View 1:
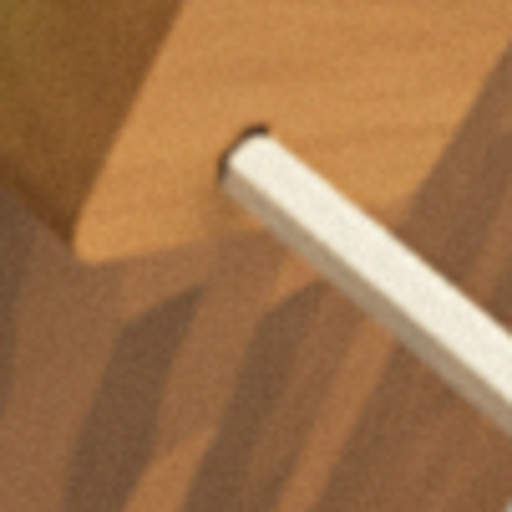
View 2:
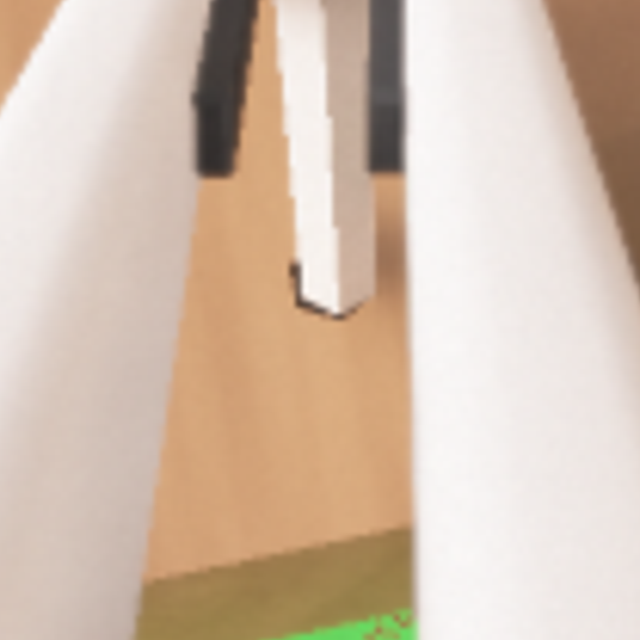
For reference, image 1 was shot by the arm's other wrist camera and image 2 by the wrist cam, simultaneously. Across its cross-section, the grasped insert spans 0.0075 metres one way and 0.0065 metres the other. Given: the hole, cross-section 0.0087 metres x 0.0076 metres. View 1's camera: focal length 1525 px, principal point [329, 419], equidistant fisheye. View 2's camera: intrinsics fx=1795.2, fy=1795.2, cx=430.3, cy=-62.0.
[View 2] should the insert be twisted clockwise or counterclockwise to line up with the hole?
counterclockwise
